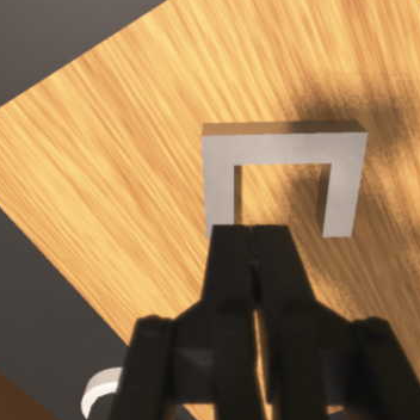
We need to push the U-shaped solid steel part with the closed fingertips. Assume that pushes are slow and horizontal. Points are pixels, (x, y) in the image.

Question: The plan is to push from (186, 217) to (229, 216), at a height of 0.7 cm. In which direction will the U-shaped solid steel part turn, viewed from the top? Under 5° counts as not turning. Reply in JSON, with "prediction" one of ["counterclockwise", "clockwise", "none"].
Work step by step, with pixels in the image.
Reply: In the image, it goes mostly right.
The center of mass is at (279, 170). Projected to the push's height, it's at (278, 166).
The push's line passes below the center of mass.
Pushing right, below the center of mass, turns it counterclockwise.
Answer: {"prediction": "counterclockwise"}
